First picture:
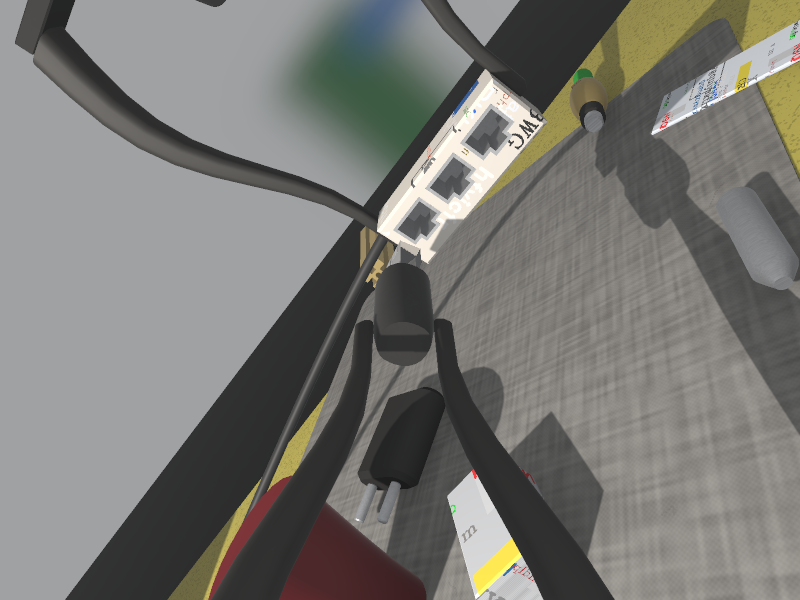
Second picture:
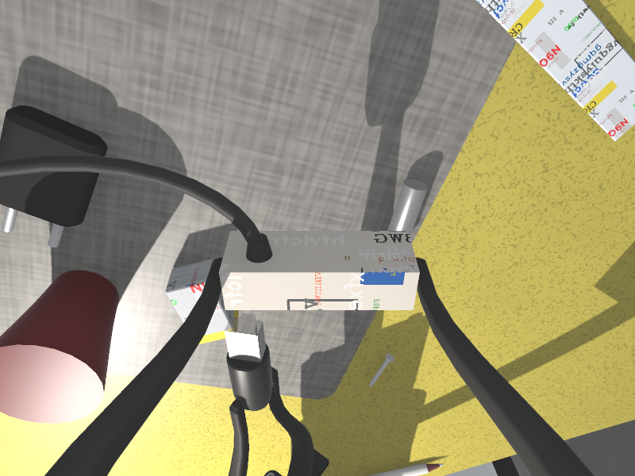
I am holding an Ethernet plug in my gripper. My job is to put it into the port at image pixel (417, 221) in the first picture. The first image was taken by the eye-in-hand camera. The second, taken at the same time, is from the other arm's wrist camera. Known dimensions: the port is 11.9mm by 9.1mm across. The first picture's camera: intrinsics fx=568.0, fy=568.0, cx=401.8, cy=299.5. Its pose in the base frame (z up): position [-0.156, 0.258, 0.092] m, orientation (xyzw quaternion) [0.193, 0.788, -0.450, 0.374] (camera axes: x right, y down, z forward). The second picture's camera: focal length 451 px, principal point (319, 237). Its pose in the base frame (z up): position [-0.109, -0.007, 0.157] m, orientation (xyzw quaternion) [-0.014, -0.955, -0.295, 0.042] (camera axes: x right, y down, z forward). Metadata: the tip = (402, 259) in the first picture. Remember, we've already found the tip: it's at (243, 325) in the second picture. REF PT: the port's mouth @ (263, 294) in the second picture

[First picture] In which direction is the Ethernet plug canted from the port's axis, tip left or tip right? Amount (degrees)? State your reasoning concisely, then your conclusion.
Tip at (402, 259)
30 mm back along its center line: (403, 316)
If it were straight, that would be at (400, 314)
The difference has a component of 2.9 px right
At about 3.87 px/mm, that's 2.9 / 3.87 = 0.7 mm
Its rear end leans asin(0.7 / 30) = 1° that way, so its tip points left
Final answer: Left, 1 degree

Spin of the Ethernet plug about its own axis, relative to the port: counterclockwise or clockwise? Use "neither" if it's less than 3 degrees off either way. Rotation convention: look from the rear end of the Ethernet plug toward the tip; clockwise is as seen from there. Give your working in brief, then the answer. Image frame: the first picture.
Across its tip, its midline runs from (388, 254) to (415, 264)
Matched to the port, that would run from (390, 252) to (413, 266)
So it's rolled about 10° counterclockwise
Final answer: Counterclockwise

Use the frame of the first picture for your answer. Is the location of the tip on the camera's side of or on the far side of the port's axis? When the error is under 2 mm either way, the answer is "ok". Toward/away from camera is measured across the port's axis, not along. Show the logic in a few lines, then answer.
The first picture: tip at (402, 259), port at (417, 221)
The second picture: tip at (243, 325), port at (263, 294)
Let g be the gap along the axis, d the offset away from the first picture's camera, and s the offset to the right in the first picture
s ≈ -4.6 mm
In the first picture it looks 11.4 mm out along the axis: 0.41 g + 0.91 d + 0.03 s = 11.4
In the second picture it looks 9.8 mm out along the axis: 0.74 g - 0.48 d - 0.48 s = 9.8
Solving: g = 14.3 mm, d = 6.2 mm
Final answer: Far side
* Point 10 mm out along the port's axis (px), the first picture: (417, 235)
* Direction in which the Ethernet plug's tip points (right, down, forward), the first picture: [-0.01, -0.55, 0.83]
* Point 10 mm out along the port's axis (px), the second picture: (265, 316)
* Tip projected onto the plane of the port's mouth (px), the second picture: (239, 294)
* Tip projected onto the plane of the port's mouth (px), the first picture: (402, 238)

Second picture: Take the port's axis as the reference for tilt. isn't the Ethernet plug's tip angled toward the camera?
yes

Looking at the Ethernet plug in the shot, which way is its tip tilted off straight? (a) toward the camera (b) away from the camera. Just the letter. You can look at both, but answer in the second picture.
a
